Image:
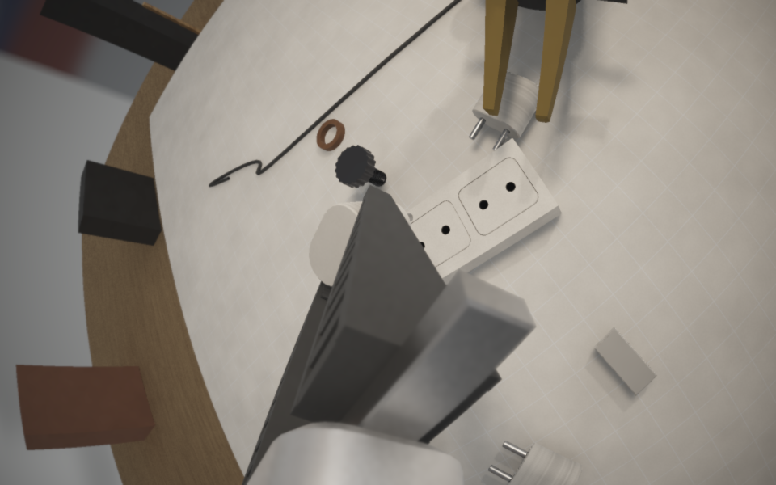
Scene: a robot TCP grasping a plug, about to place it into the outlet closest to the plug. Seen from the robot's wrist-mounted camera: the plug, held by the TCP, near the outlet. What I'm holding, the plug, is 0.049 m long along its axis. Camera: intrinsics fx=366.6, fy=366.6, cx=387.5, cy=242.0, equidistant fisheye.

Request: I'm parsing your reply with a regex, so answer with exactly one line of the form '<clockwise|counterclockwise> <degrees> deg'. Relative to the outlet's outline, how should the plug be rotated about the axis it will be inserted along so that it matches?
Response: clockwise 20 deg
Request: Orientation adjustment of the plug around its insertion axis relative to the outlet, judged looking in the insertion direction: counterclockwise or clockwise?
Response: clockwise
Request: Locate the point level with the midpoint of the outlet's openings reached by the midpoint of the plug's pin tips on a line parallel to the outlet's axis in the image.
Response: (436, 244)
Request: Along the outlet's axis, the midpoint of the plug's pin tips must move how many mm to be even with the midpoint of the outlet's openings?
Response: 43 mm
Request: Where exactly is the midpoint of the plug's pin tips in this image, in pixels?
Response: (400, 232)
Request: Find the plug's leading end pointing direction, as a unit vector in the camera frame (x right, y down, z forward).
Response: [0.56, -0.13, 0.82]
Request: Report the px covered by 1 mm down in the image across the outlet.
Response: 1.6
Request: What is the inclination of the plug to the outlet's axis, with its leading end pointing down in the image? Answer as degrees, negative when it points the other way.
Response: -16
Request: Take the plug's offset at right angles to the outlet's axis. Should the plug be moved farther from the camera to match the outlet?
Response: Yes
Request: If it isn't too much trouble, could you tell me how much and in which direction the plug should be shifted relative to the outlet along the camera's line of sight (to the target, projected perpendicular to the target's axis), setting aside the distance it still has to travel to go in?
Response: 4 mm away from the camera
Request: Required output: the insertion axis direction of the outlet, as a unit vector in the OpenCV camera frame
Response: [0.54, 0.15, 0.83]
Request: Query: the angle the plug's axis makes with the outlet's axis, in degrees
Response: 16
